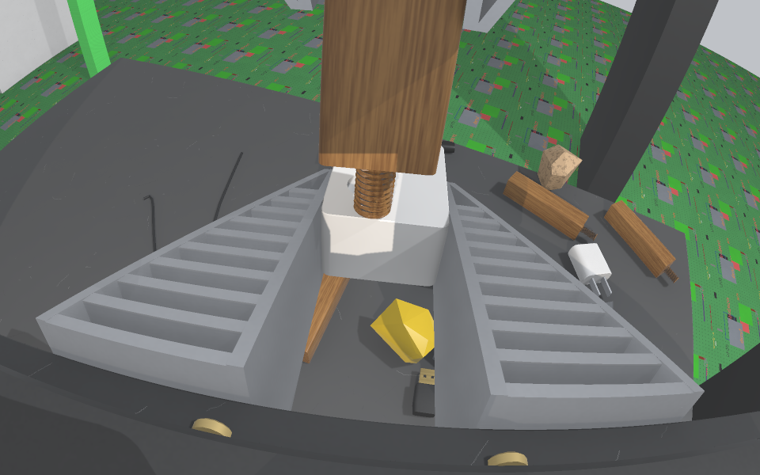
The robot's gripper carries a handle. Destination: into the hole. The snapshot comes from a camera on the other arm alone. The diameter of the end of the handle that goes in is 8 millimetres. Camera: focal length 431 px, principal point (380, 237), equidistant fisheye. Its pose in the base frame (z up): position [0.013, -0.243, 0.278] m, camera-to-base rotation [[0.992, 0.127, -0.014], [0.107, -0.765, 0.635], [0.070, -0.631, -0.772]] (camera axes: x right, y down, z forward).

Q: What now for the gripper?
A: Move the handle 1.2 mm to the left and 9.5 mm further from the camera. Then guide it straight in.
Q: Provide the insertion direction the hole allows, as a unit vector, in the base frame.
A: [0.01, -0.15, -0.99]
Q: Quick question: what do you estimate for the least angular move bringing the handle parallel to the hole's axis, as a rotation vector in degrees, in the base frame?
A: [1, -1, 0]
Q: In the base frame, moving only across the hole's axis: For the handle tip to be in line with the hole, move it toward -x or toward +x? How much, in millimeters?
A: 1.9 mm -x
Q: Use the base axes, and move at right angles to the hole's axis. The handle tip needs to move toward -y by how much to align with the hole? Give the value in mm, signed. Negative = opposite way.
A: -9.3
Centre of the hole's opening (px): (368, 185)
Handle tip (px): (372, 208)
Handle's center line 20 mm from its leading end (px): (381, 121)
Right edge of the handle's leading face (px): (390, 209)
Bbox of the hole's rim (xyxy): [347, 173, 389, 197]
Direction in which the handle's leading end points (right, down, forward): [-0.09, 0.75, 0.66]
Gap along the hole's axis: 0.9 mm
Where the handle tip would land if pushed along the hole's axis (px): (371, 211)
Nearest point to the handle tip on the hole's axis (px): (368, 181)
